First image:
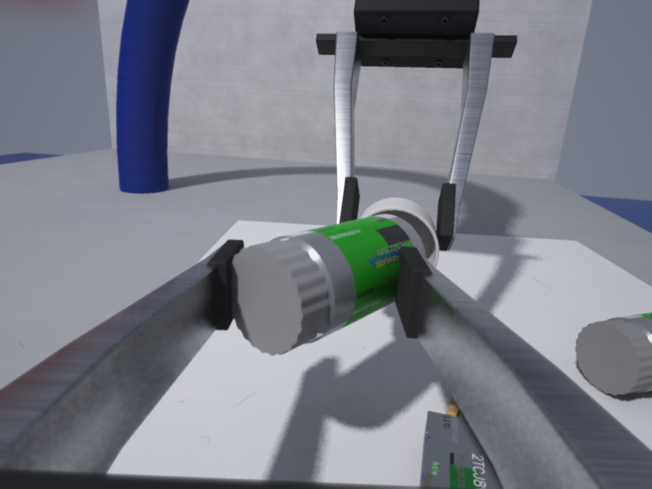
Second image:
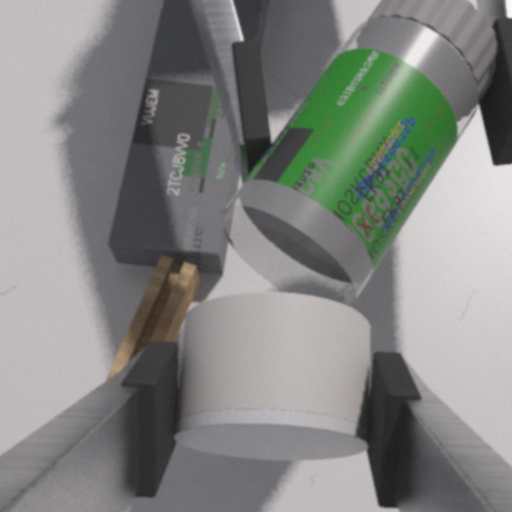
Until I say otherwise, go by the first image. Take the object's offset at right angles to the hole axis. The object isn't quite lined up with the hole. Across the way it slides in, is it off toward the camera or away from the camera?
toward
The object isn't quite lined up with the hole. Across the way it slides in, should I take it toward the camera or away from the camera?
away
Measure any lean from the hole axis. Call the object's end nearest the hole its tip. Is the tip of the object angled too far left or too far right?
Too far right
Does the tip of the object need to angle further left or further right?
Further left
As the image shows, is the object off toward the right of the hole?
No
